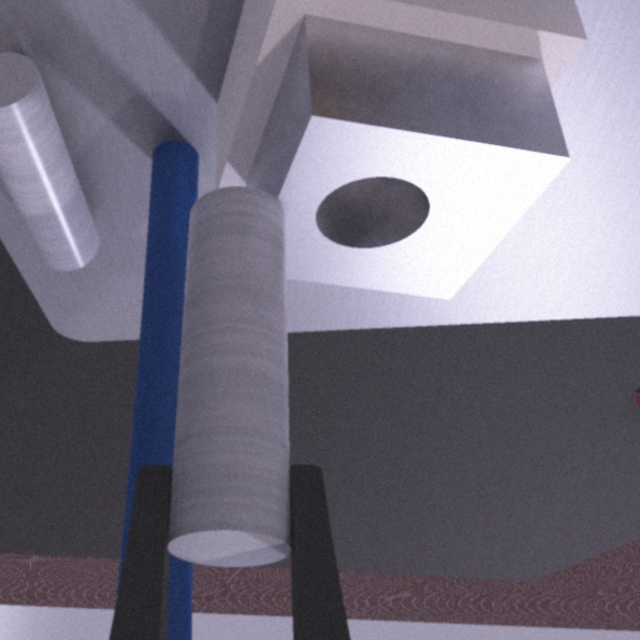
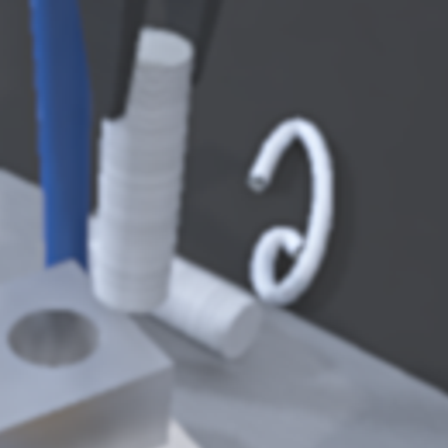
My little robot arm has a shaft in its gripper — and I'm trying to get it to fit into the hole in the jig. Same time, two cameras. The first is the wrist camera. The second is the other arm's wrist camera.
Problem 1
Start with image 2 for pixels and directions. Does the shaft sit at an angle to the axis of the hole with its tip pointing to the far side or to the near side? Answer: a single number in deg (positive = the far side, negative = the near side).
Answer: +1
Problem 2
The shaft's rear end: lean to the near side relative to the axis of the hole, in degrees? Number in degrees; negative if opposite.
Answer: +1
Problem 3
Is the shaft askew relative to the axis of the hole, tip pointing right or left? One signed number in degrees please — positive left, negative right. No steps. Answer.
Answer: +2
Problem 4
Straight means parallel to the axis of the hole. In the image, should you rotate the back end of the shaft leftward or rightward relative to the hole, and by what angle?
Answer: Leftward, 2°
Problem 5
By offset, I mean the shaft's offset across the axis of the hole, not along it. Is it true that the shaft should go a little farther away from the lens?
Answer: No
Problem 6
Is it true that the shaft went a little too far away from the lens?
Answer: Yes
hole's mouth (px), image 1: [372, 214]
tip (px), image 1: [237, 219]
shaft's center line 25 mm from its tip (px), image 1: [234, 334]
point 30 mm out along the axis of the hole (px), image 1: [388, 359]
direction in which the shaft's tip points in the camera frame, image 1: [0.02, -0.85, 0.52]
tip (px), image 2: [132, 289]
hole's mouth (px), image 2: [53, 337]
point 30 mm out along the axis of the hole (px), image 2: [51, 222]
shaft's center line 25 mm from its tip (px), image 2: [139, 197]
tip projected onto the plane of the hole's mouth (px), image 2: [132, 290]
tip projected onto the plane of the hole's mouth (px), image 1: [237, 216]
